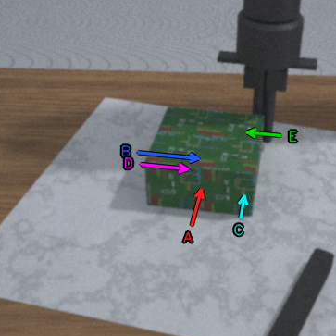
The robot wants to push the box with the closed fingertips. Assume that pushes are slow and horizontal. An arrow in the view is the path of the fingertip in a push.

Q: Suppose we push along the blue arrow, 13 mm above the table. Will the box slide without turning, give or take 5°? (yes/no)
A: no
